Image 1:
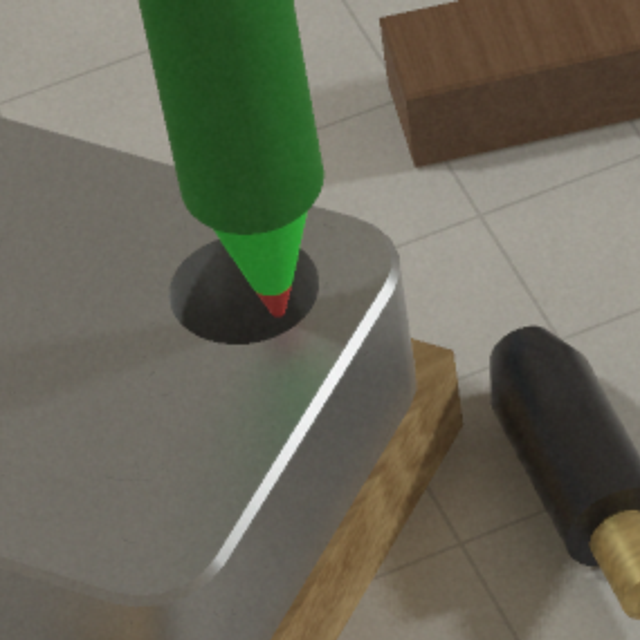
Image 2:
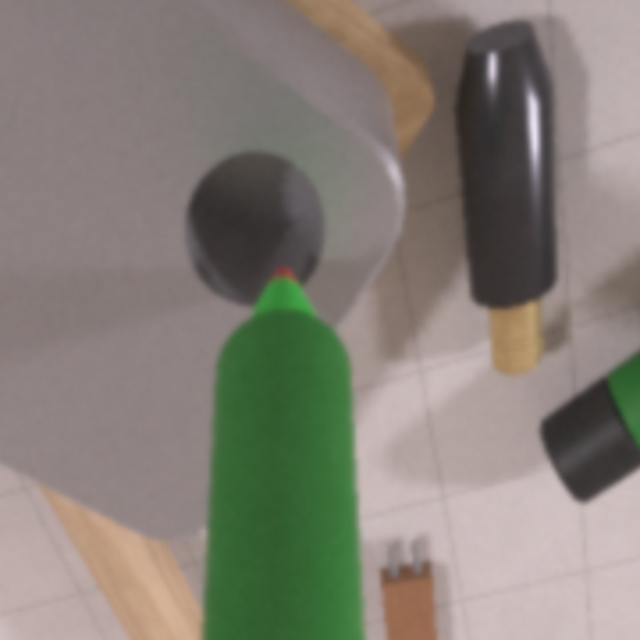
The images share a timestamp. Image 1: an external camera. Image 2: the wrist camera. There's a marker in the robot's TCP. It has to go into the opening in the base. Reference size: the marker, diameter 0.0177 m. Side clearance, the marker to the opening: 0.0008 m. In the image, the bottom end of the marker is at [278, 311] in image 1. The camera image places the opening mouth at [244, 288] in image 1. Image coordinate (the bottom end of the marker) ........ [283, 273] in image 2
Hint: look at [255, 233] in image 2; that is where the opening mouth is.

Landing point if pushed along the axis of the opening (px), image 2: [283, 272]
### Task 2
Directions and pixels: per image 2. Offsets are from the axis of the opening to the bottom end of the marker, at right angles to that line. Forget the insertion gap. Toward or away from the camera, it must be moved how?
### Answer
Toward the camera
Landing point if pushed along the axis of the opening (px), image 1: [278, 312]
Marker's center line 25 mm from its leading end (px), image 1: [252, 179]
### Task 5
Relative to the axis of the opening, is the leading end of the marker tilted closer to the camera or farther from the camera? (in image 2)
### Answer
Closer
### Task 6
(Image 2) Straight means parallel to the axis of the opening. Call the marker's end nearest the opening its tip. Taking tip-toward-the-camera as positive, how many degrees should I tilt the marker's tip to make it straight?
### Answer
-2 degrees
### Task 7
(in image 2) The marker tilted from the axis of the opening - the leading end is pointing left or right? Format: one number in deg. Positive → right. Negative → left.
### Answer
1
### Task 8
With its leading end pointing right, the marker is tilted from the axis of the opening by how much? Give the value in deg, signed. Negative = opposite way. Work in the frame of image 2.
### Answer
1
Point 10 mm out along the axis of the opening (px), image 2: [255, 270]
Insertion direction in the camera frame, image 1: [0.04, 0.62, 0.79]
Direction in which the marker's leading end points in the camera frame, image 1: [0.04, 0.59, 0.81]
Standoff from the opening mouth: 0.2 mm
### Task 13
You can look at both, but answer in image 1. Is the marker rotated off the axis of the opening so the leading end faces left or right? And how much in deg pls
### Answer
1 deg right
